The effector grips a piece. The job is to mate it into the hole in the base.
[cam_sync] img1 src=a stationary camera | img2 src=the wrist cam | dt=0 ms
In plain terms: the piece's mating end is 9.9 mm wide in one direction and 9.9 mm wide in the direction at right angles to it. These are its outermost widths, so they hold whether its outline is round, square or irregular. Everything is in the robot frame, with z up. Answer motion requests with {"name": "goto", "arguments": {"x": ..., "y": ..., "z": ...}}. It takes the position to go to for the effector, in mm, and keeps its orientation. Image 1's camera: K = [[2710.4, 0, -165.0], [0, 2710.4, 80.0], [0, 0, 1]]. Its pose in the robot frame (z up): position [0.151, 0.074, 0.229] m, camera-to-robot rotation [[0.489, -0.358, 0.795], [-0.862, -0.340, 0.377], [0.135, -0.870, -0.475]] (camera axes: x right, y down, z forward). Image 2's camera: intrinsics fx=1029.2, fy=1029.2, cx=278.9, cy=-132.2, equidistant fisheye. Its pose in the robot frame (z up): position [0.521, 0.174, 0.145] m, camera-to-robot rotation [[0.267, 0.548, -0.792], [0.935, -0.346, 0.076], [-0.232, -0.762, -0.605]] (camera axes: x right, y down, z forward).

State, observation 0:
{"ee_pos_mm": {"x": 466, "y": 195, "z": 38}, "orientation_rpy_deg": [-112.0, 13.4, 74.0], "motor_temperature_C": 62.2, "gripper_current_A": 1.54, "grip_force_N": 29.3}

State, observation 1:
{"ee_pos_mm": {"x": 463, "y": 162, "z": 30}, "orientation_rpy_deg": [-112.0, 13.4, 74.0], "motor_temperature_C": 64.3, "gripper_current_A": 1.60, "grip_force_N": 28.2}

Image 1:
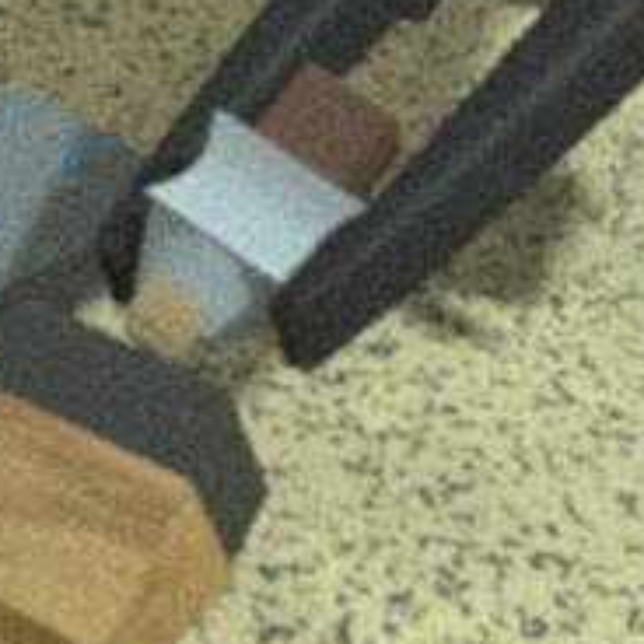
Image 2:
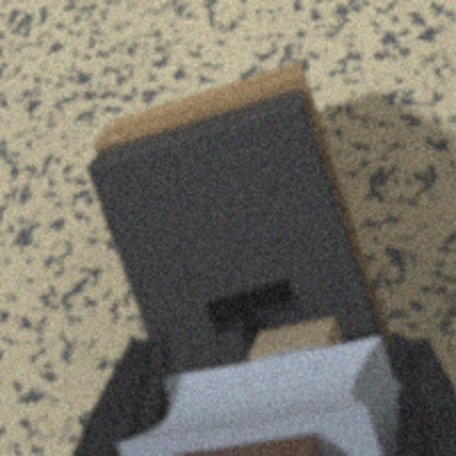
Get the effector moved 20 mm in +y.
{"name": "goto", "arguments": {"x": 463, "y": 182, "z": 30}}
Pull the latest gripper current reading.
1.60 A
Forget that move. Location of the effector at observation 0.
{"x": 466, "y": 195, "z": 38}
